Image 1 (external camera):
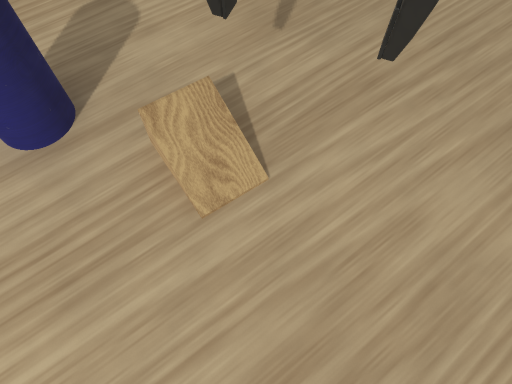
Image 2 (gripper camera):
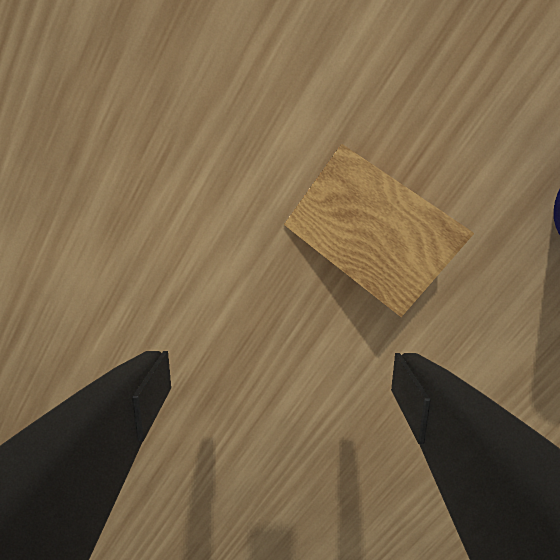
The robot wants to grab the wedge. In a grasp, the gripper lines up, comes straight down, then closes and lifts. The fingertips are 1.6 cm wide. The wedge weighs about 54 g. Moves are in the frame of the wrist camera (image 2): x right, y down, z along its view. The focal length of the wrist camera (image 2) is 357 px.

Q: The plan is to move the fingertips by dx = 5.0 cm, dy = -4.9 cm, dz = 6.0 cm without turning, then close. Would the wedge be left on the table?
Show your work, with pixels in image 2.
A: Open fingertips: (295, 252) and (449, 254)
Their height above the table: 2.3 cm
Way in: a finger hits the wedge at (464, 244).
Answer: Yes
